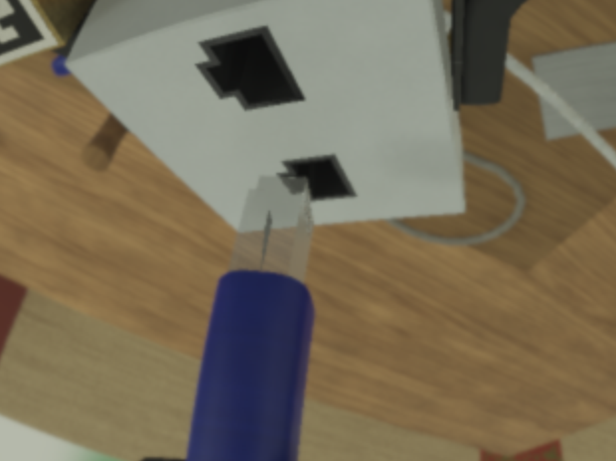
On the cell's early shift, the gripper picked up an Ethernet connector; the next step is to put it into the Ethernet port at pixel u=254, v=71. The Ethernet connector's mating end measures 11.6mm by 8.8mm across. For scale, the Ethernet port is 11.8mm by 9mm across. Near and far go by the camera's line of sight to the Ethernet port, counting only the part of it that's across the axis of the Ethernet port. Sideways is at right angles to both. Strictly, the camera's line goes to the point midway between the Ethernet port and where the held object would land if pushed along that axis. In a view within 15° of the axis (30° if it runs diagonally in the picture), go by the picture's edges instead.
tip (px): [288, 199]
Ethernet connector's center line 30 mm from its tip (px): [251, 407]
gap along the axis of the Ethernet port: 8.1 mm
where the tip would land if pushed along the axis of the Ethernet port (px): [294, 152]
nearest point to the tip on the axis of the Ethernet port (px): [242, 124]

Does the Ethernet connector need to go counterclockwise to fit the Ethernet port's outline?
Yes

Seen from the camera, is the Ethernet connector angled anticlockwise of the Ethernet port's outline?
No

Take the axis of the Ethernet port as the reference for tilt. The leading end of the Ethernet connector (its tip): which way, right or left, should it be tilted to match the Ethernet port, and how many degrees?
Left, 6°

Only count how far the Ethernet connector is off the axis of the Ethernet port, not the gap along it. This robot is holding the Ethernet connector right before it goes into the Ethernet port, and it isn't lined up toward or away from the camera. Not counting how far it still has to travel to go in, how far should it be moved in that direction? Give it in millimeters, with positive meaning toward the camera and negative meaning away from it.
+17.1 mm

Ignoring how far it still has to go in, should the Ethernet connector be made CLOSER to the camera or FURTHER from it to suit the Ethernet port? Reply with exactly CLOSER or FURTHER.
CLOSER

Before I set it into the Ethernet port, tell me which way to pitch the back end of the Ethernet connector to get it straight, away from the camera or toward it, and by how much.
Away from the camera by 5°

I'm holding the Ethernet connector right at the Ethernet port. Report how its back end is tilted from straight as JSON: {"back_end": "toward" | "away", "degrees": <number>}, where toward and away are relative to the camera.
{"back_end": "toward", "degrees": 5}
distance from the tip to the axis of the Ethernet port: 18.6 mm
